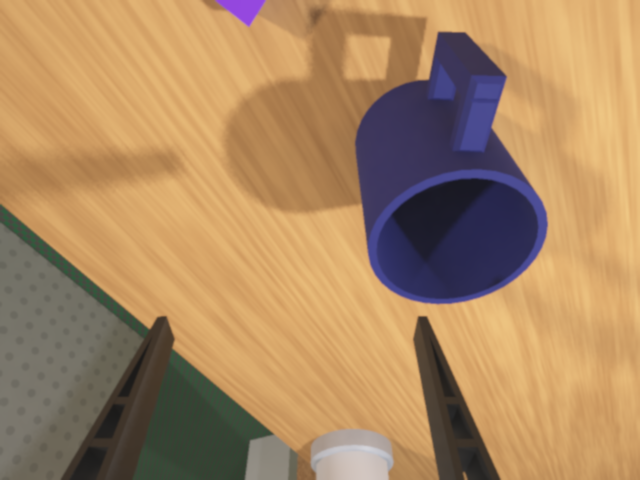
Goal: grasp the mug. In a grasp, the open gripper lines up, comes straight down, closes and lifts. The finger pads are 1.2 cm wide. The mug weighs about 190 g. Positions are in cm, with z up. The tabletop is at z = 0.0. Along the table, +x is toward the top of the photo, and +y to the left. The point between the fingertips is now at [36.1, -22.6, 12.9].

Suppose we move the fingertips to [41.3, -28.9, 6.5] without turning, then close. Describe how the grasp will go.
It's held firmly, and lifts cleanly.
